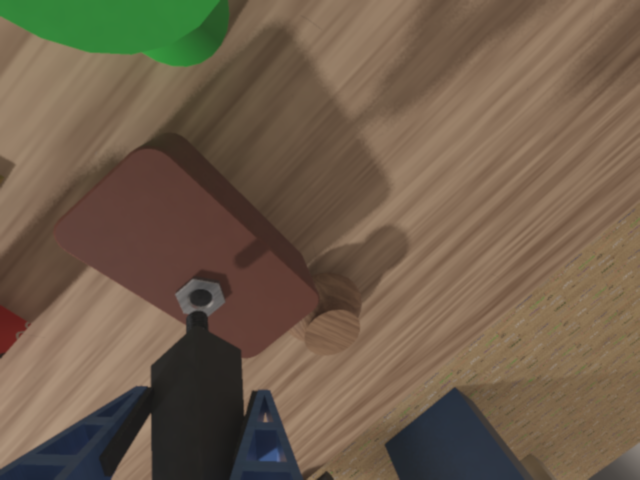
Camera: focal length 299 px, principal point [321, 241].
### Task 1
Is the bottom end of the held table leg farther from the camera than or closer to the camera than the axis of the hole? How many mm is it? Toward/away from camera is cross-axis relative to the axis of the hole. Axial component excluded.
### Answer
farther, 0.9 mm
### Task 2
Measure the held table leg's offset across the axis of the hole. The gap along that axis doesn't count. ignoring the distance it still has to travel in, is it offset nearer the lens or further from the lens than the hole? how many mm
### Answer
further from the lens, 0.9 mm
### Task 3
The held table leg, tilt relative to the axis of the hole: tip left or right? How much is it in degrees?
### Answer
left, 7°
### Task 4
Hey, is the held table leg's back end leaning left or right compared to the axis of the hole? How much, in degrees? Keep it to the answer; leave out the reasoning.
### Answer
right, 7°
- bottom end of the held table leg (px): [197, 318]
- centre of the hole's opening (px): [200, 299]
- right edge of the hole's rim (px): [212, 299]
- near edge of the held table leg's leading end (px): [198, 310]
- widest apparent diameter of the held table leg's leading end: 21 px
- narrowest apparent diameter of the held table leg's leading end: 15 px
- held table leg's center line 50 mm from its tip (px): [200, 444]
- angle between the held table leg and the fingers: 23°
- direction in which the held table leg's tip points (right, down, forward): [-0.36, -0.43, 0.83]
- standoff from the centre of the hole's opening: 11.4 mm
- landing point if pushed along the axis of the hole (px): [199, 300]
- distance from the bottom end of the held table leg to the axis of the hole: 0.9 mm
